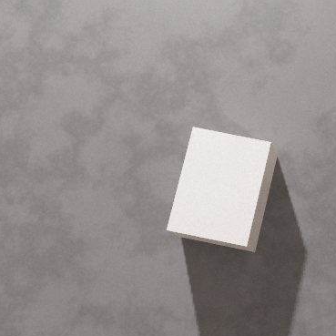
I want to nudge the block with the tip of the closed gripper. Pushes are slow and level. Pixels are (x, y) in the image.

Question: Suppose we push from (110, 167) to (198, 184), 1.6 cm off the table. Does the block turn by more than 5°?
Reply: No
